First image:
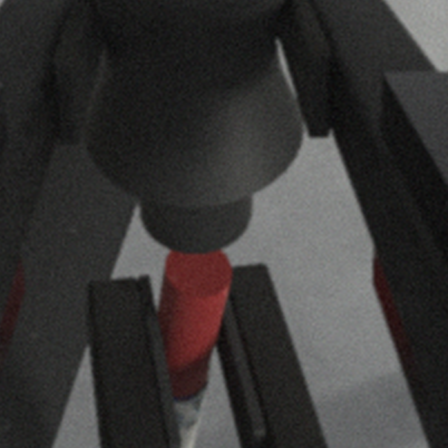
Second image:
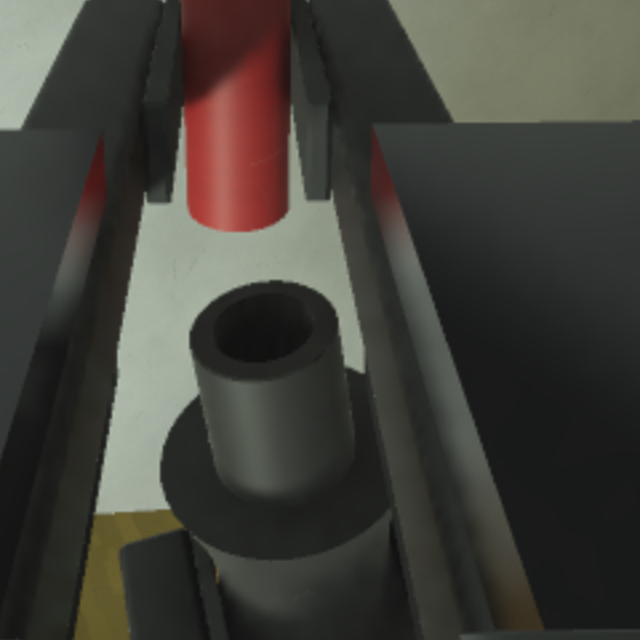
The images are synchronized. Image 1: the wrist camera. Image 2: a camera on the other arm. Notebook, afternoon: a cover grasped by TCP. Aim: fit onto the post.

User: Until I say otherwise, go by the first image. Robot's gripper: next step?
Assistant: Tilt the cover's back end 8.3° to the right, pivoting on its leading end. Shift the cover 2.6 mm to the right and 1.7 mm away from the viewer. Then slide it straight on.
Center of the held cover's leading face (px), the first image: [195, 208]
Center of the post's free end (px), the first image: [198, 267]
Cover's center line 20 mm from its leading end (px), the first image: [193, 125]
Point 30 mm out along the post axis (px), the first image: [221, 156]
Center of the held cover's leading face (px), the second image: [262, 326]
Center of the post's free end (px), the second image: [238, 204]
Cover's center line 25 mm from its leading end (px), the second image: [288, 468]
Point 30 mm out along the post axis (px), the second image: [240, 396]
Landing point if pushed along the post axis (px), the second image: [262, 206]
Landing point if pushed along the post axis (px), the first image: [183, 271]
